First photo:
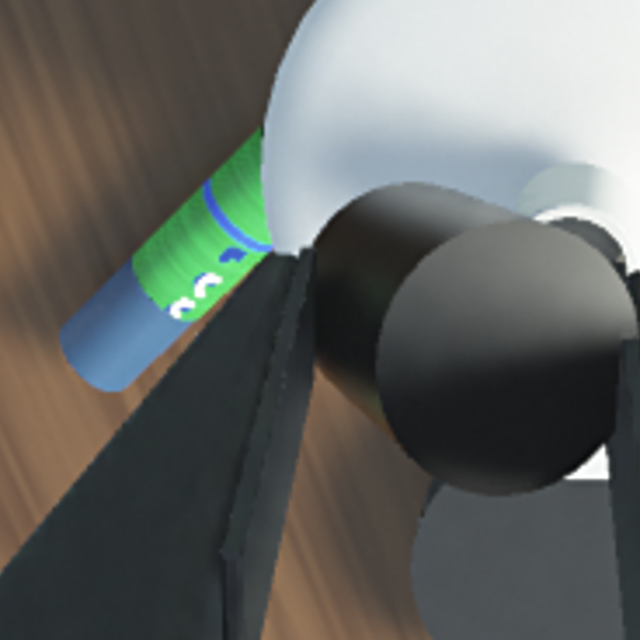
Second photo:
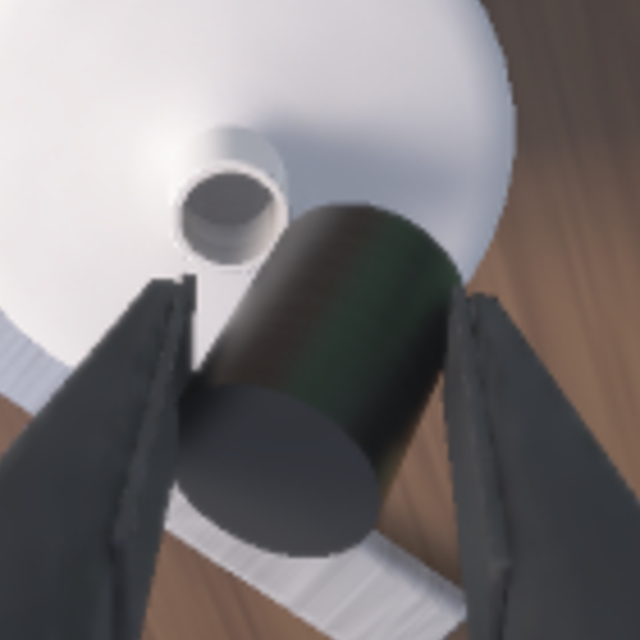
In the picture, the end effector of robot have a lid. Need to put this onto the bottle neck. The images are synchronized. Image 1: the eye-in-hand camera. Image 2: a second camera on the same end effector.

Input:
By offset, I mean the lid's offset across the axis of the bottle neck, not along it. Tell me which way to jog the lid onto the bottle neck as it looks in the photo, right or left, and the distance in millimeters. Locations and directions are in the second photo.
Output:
Left, 11.7 millimeters
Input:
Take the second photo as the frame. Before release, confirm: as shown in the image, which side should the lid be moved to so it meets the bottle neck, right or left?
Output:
Left
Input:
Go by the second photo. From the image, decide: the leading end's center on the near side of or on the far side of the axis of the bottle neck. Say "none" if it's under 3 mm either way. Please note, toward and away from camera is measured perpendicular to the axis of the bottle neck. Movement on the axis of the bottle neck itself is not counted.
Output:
Far side
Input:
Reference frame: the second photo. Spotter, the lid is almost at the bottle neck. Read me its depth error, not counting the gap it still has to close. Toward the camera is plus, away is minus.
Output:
-3.6 mm
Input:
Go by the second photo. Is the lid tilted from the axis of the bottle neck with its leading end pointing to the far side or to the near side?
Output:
Near side
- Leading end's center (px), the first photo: (408, 297)
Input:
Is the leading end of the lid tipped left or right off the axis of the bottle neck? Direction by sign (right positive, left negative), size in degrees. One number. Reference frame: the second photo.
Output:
25.3
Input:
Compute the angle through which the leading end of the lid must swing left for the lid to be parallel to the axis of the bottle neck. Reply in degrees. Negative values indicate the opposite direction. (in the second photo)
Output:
25.3
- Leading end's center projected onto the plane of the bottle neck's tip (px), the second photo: (356, 235)
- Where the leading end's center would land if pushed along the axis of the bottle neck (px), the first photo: (428, 240)
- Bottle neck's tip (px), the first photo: (570, 270)
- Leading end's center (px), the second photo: (368, 285)
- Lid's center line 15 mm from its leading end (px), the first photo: (466, 332)
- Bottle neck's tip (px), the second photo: (229, 219)
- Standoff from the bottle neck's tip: 11.7 mm
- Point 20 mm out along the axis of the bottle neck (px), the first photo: (555, 377)
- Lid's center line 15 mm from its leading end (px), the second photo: (311, 394)
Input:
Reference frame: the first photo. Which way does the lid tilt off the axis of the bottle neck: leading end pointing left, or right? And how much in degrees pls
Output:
20.0° left
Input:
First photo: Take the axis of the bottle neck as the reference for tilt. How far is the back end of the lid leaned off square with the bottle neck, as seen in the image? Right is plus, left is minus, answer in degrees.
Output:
20.0°
